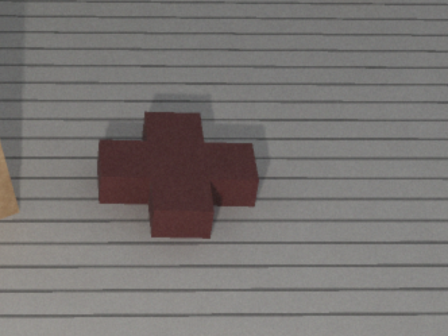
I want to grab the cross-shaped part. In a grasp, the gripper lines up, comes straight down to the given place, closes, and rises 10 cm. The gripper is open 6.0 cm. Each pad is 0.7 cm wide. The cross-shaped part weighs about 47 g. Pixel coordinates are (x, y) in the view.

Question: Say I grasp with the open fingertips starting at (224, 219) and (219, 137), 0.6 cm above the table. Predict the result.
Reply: It's held firmly, and lifts cleanly.
